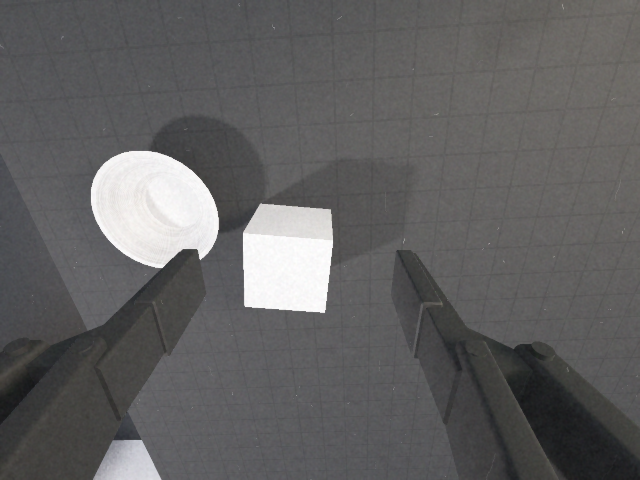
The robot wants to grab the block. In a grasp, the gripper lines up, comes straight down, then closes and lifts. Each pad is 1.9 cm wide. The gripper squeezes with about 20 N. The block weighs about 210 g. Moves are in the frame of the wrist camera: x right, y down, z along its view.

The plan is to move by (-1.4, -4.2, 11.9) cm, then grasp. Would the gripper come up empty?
Yes.

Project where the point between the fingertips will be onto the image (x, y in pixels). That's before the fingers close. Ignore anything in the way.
(291, 203)
